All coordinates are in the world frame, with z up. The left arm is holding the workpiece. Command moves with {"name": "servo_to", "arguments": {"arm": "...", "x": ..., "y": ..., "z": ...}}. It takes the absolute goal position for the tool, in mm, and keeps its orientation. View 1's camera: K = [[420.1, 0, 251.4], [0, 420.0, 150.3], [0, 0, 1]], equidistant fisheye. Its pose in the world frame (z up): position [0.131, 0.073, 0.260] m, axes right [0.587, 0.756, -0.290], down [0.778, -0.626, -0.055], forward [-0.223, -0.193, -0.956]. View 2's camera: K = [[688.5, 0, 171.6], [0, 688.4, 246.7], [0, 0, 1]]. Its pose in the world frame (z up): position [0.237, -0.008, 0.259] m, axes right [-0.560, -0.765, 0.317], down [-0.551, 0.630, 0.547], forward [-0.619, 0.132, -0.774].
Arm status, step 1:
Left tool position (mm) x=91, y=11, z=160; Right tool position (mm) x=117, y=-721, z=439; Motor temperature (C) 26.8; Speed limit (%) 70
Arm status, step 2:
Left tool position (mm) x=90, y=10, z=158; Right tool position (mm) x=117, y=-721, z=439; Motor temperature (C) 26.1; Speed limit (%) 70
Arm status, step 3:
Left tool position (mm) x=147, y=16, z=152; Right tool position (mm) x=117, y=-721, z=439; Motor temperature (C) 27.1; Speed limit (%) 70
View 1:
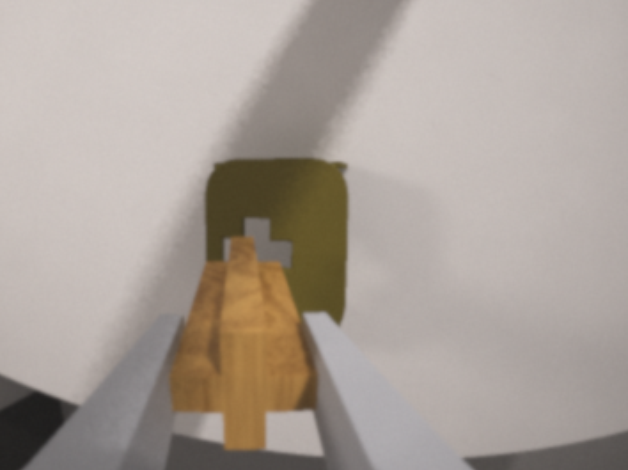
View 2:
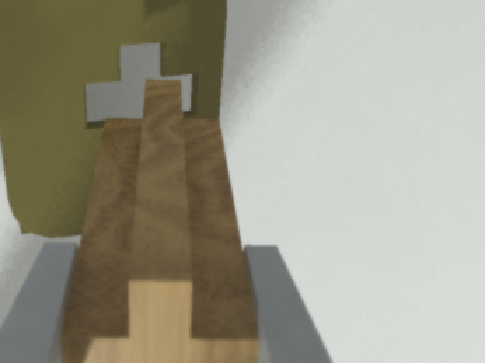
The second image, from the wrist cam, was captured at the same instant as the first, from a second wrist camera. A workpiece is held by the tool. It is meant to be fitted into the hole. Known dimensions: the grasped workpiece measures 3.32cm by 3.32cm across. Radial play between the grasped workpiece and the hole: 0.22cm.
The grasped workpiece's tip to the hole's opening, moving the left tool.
{"name": "servo_to", "arguments": {"arm": "left", "x": 143, "y": 15, "z": 120}}
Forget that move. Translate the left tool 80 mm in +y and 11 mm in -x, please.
{"name": "servo_to", "arguments": {"arm": "left", "x": 136, "y": 96, "z": 152}}
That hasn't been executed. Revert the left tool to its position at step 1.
{"name": "servo_to", "arguments": {"arm": "left", "x": 91, "y": 11, "z": 160}}
